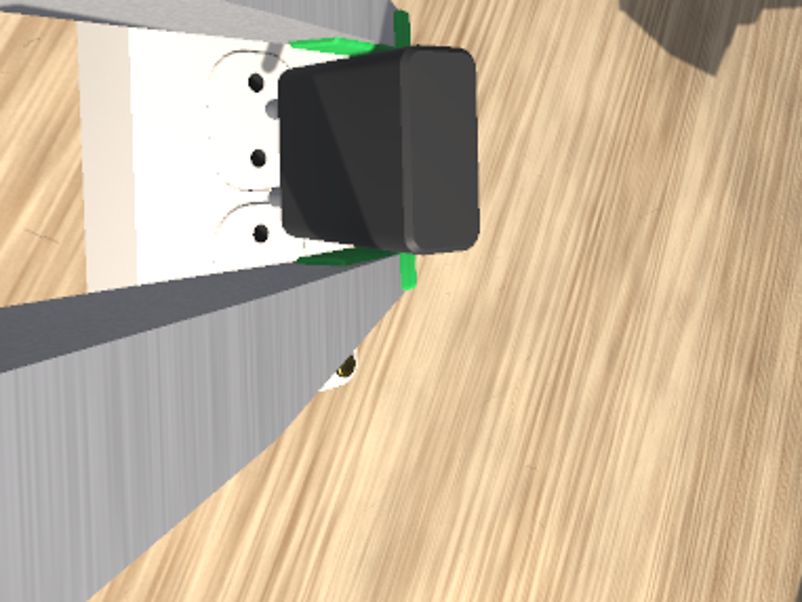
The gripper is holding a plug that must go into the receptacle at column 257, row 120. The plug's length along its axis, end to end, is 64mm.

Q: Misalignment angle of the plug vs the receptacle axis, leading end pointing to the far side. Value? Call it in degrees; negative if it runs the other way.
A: 14
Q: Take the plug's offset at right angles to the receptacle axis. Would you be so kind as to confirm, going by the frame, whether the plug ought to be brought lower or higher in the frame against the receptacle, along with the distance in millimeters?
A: Higher, 8 mm
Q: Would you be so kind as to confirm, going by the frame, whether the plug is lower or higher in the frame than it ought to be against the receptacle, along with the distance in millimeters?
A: Lower, 8 mm
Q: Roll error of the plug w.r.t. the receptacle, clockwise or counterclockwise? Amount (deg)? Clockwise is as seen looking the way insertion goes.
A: 0°
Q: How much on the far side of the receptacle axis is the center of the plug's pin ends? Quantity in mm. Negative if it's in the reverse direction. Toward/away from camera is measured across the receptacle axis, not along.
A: -18
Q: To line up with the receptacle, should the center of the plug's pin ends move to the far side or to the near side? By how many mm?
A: Far side, 18 mm
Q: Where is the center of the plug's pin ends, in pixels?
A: [275, 153]
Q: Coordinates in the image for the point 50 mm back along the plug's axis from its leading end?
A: [398, 150]
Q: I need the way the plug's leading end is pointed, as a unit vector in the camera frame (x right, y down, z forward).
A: [-0.64, -0.01, 0.77]
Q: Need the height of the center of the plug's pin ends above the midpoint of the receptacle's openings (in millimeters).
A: 29 mm
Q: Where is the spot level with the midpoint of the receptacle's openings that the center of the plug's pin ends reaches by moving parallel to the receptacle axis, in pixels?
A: [195, 155]
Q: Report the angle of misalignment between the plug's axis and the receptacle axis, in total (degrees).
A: 14°
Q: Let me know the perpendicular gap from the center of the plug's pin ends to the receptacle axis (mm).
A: 20 mm
